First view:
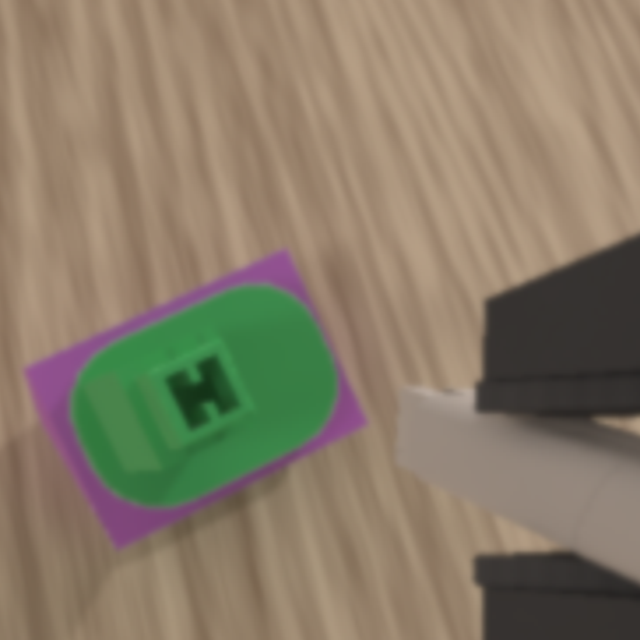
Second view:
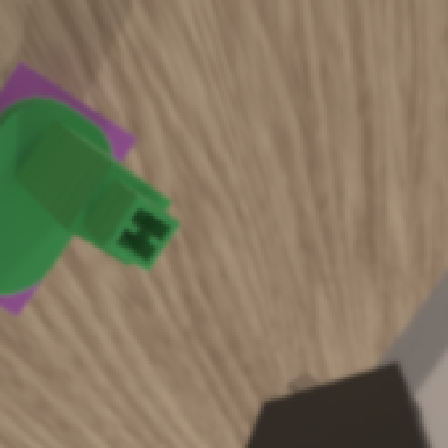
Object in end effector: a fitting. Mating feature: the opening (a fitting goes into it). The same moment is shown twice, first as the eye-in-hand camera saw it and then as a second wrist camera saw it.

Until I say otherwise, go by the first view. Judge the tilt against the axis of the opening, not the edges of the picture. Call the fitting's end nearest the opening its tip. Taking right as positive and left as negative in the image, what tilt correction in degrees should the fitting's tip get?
4°
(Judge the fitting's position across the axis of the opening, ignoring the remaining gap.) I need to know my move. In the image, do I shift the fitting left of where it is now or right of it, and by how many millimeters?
Left of it, 6 mm
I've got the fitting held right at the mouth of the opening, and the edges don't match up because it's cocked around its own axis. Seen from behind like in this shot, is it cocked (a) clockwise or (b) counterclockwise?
a
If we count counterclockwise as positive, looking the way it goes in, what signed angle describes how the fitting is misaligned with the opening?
-27°
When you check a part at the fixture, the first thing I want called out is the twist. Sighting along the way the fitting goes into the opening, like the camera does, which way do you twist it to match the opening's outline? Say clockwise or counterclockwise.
counterclockwise
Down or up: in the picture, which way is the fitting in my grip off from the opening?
down
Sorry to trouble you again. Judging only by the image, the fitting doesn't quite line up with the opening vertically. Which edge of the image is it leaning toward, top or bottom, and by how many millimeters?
Bottom, 6 mm
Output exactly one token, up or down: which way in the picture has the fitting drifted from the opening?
down
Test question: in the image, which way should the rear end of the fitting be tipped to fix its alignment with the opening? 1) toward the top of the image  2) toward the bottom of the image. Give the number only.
1
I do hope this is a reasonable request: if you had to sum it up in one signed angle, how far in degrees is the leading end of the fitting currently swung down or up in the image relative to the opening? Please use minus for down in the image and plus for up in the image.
+10°
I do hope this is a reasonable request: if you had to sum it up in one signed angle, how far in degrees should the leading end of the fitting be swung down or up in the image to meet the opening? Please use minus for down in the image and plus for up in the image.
-10°
